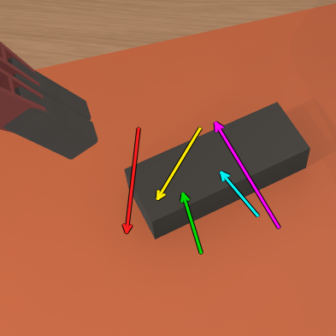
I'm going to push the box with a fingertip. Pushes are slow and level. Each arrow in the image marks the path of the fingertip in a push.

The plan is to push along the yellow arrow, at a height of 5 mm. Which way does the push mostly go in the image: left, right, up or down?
down

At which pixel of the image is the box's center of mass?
(218, 168)

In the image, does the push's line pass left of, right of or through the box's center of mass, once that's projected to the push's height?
Left of it

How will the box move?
It slides, and turns counterclockwise by about 20° (seen from above).
